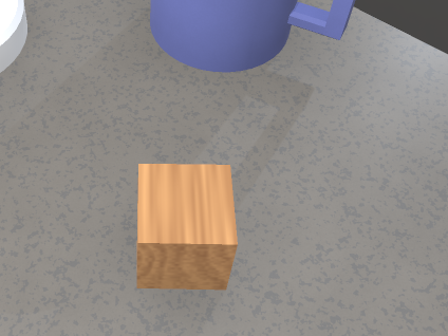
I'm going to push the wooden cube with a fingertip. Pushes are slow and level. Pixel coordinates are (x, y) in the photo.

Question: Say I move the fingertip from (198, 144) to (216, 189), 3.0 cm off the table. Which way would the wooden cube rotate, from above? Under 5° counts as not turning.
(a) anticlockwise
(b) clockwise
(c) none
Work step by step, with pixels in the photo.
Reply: In the photo, it goes mostly down.
The center of mass is at (182, 227). Projected to the push's height, it's at (184, 212).
The push's line passes right of the center of mass.
Pushing down, right of the center of mass, turns it clockwise.
Answer: b
